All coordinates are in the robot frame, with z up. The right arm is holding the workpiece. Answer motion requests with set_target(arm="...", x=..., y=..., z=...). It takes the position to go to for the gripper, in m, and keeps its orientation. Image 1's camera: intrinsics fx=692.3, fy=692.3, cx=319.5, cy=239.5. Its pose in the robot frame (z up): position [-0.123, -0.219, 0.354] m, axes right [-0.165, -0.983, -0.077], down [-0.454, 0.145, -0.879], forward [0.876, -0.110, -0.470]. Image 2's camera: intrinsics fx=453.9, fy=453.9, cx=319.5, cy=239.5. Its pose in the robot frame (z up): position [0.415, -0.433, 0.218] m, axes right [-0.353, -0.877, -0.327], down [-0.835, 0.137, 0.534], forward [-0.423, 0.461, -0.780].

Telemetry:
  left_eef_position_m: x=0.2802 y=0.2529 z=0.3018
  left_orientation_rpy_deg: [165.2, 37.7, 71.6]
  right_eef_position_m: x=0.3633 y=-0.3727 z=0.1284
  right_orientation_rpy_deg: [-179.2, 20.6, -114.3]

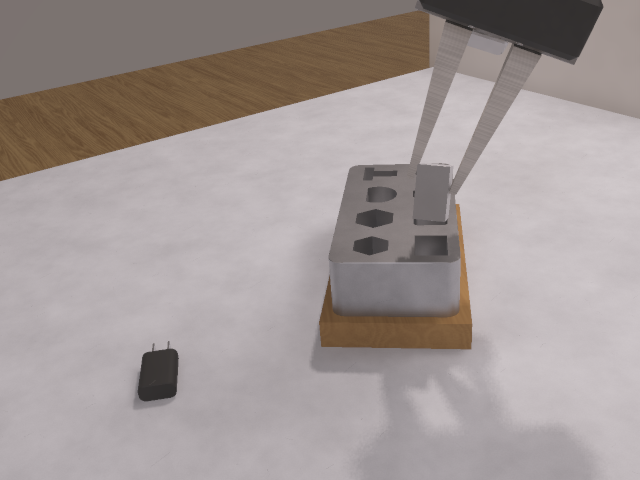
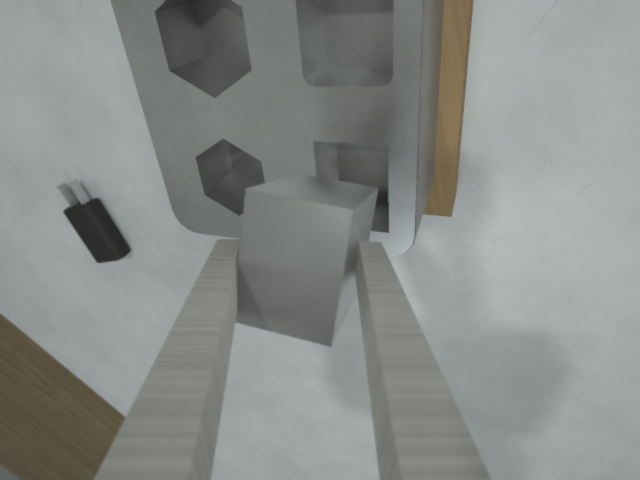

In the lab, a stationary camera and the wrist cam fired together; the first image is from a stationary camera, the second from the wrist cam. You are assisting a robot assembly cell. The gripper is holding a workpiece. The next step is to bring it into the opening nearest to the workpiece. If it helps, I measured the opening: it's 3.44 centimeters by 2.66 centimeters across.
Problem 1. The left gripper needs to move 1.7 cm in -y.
set_target(arm="left", x=0.2802, y=0.2359, z=0.3018)

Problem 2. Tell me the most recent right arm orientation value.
[-179.2, 20.6, -114.3]
